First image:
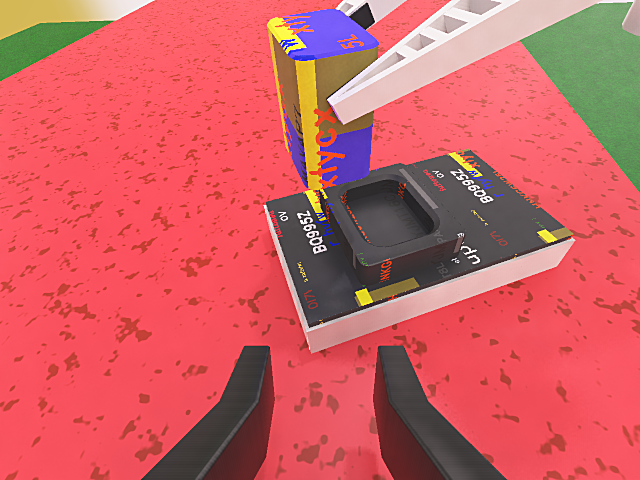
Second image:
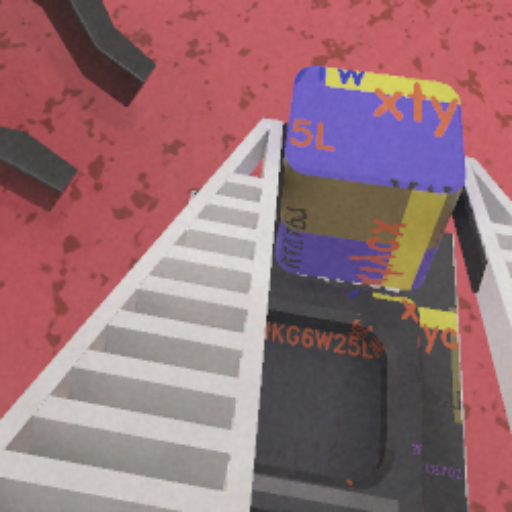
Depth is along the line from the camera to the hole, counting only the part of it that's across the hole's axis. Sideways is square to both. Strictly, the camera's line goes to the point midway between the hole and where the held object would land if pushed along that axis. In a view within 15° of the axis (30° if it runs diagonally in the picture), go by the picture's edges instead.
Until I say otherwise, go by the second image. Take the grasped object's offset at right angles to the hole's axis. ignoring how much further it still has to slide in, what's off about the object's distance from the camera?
it's too far
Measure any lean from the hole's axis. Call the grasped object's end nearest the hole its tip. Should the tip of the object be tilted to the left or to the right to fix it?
The tip should be tilted to the left.
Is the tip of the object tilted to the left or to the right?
The tip is tilted to the right.
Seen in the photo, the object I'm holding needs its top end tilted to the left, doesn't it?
No
